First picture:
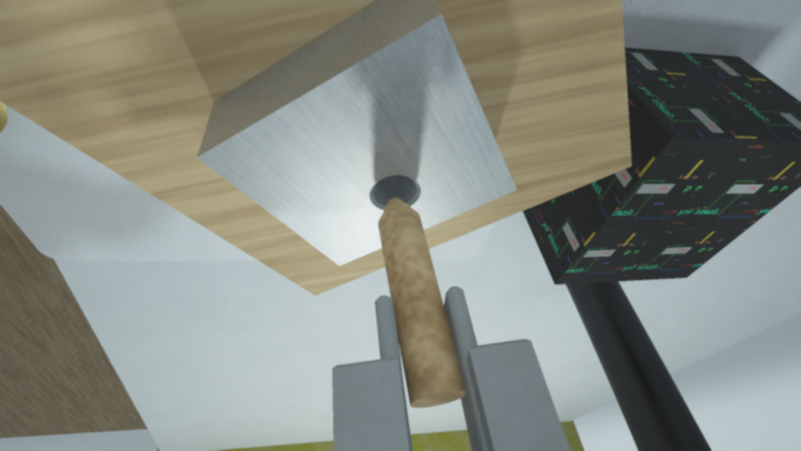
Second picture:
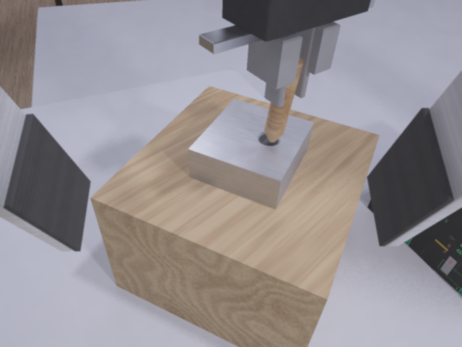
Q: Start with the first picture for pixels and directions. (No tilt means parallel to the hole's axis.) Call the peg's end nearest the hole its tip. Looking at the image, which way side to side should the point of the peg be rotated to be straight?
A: Right

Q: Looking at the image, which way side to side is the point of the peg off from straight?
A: Left

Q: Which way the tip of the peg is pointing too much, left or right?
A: It points too much to the left.

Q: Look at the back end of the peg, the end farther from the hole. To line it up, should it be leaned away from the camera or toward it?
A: Toward it

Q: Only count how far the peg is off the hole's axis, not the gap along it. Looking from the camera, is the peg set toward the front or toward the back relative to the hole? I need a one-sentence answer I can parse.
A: It is set toward the back.
